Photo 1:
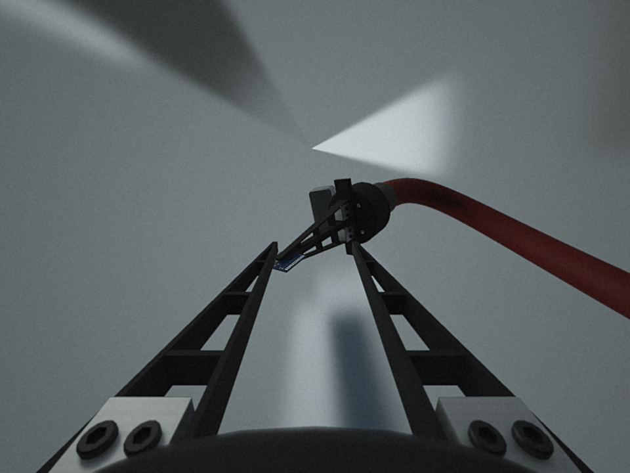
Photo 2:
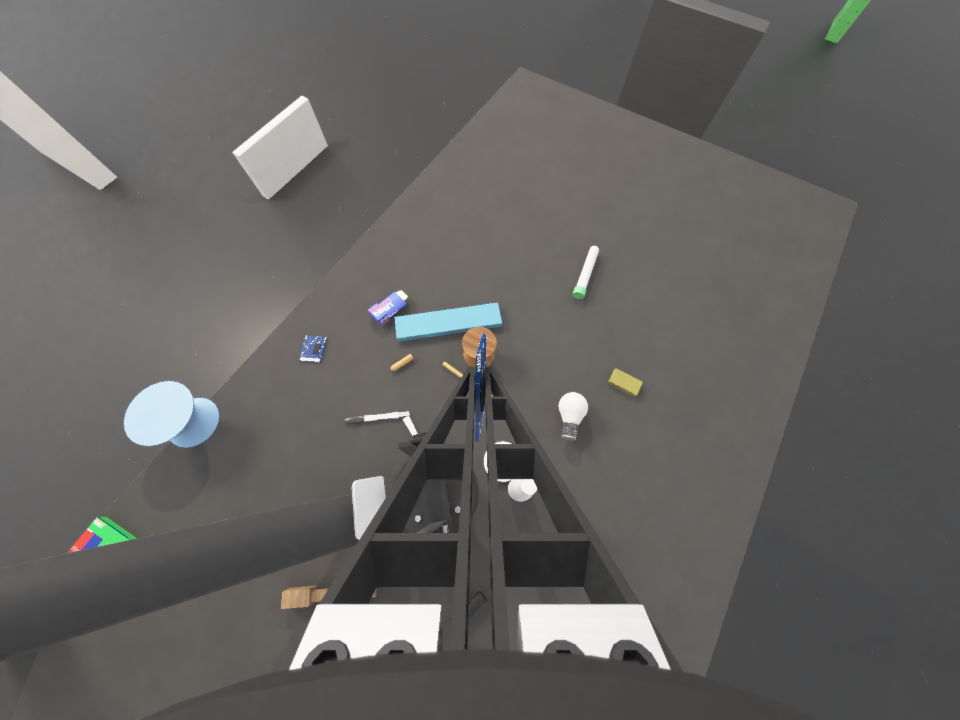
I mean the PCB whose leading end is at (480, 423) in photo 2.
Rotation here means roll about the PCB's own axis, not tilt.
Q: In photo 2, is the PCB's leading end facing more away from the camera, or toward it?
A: Away

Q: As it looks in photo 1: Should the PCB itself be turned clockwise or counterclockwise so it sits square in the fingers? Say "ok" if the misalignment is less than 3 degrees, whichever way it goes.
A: Clockwise
